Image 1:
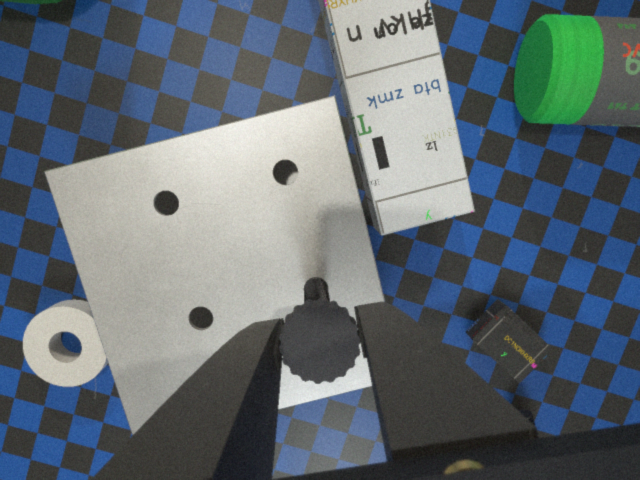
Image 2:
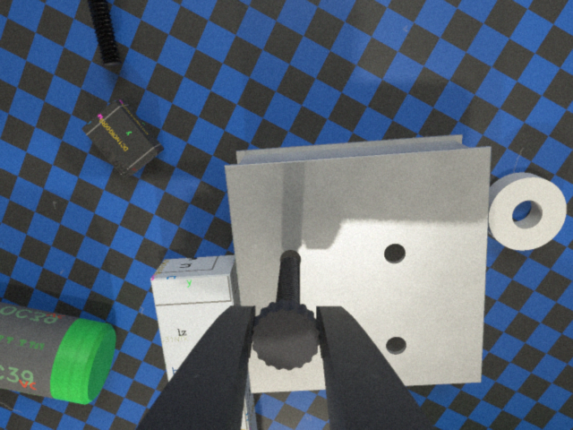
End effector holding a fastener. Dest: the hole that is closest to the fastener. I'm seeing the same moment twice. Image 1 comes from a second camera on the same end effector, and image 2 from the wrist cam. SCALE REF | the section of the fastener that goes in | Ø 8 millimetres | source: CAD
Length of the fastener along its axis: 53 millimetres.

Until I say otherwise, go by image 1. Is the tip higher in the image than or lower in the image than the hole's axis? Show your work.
Tip at (316, 288), hole at (316, 289)
Gap along the axis ≈ 3.2 mm
Pushed straight in, it lands at (315, 286)
Its miss has a component of 2.6 px toward the top of the picture
Scale that way ≈ 2.91 px/mm
Offset = 2.6 / 2.91 = 0.9 mm
=> Higher

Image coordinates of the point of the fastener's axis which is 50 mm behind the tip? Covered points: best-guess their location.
(319, 340)

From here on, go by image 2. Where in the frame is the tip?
(290, 265)

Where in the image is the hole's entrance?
(290, 260)

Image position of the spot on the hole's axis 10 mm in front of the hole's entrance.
(289, 270)

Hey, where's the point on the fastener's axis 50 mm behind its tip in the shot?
(286, 334)

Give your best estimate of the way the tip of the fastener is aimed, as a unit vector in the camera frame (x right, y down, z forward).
[0.03, -0.29, 0.96]

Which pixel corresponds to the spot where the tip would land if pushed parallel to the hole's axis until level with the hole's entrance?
(290, 262)

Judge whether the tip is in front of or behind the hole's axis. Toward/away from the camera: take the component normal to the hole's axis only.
Behind

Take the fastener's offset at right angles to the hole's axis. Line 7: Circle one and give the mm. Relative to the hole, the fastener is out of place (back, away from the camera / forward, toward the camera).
Back, away from the camera, 0.9 mm
